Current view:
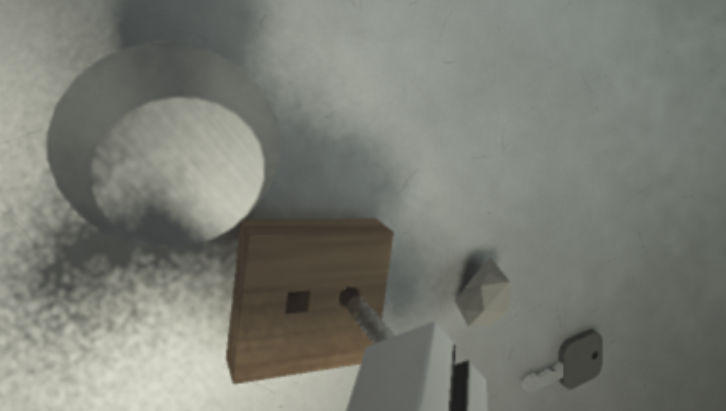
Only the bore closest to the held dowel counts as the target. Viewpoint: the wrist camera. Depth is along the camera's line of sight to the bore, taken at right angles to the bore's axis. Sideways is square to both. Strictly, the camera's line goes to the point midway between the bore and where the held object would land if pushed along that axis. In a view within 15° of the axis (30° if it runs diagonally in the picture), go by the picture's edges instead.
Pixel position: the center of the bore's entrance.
(350, 297)
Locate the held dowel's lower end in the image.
(356, 305)
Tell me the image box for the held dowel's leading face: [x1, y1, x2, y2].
[346, 296, 365, 314]
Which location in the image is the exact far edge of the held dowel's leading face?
(361, 311)
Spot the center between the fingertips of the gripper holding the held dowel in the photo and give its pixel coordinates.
(427, 365)
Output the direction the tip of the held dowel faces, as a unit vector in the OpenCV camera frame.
[-0.53, -0.15, 0.84]
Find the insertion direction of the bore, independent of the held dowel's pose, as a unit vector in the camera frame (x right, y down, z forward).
[-0.53, -0.15, 0.84]
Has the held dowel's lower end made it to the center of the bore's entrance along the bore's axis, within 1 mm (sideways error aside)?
no
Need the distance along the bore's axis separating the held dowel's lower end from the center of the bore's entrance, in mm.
9.4
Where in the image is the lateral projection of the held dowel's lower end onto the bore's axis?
(361, 311)
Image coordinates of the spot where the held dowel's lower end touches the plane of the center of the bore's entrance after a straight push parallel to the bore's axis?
(345, 291)
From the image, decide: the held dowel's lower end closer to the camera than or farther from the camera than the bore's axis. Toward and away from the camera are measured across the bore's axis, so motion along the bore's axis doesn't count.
closer
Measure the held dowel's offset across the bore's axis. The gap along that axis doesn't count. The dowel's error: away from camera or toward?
Toward the camera.
